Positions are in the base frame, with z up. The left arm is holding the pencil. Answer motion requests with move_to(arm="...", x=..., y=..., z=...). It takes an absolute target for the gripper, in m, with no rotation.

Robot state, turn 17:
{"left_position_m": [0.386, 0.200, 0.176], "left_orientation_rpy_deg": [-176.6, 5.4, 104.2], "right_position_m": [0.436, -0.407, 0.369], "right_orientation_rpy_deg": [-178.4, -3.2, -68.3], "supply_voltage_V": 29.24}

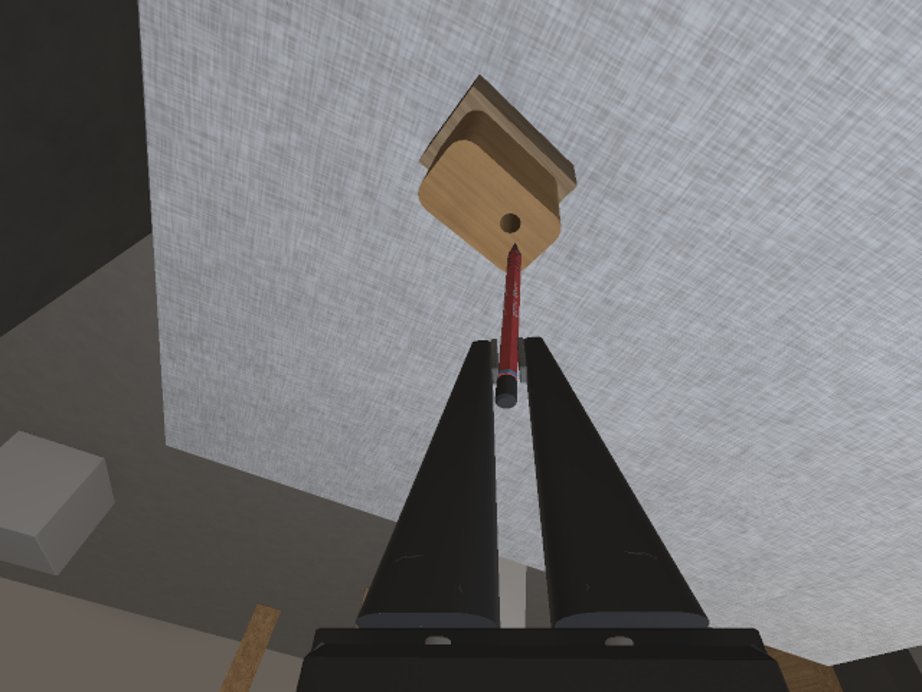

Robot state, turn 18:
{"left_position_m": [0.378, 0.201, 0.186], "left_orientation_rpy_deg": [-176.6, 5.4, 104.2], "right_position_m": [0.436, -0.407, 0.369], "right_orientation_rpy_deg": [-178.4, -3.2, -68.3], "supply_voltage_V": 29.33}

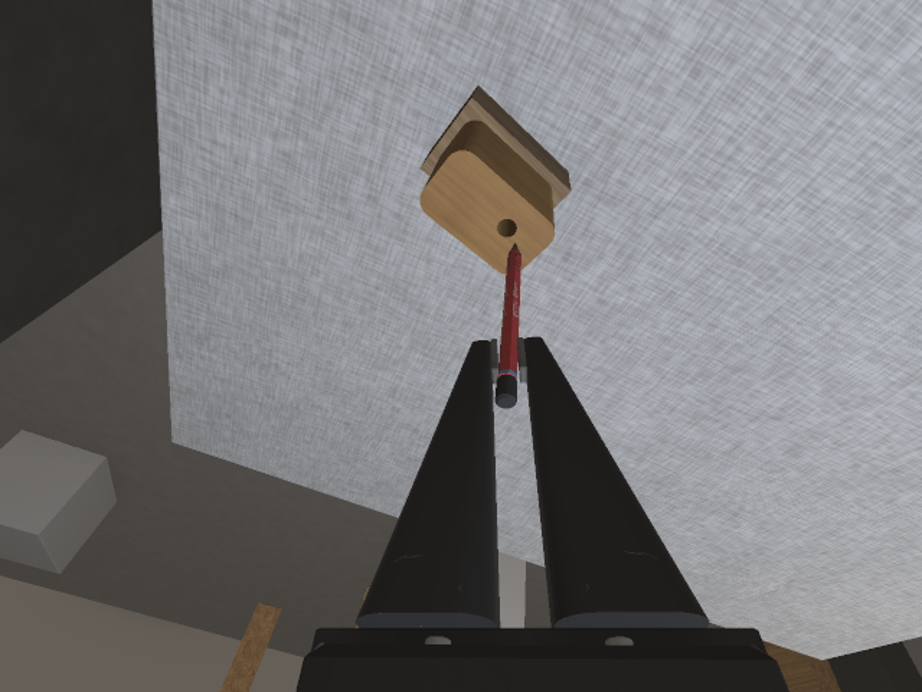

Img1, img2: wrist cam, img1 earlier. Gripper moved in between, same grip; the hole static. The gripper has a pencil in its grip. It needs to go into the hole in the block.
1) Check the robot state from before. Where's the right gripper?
[0.436, -0.407, 0.369]
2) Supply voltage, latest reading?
29.33 V
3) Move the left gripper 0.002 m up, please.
move_to(arm="left", x=0.378, y=0.201, z=0.188)
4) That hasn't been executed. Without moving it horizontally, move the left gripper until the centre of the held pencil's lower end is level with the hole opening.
move_to(arm="left", x=0.378, y=0.201, z=0.174)
